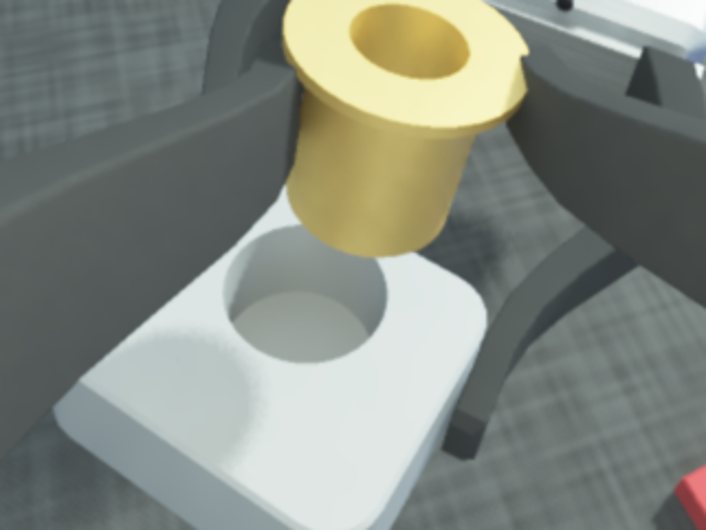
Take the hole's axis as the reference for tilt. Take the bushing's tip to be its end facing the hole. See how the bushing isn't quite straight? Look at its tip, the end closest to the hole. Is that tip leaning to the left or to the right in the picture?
Left

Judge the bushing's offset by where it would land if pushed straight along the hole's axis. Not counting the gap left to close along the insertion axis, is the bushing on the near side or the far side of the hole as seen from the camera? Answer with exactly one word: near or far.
near

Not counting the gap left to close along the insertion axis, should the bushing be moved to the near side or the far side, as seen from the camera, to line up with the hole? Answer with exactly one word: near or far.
far

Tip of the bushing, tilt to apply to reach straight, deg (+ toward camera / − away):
-2.2°

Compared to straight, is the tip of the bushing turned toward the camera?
Yes

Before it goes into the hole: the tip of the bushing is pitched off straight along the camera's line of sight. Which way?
Toward the lens

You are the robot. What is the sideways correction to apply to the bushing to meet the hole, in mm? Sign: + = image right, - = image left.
-7.3 mm

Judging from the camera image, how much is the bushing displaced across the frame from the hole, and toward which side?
7.3 mm toward the right
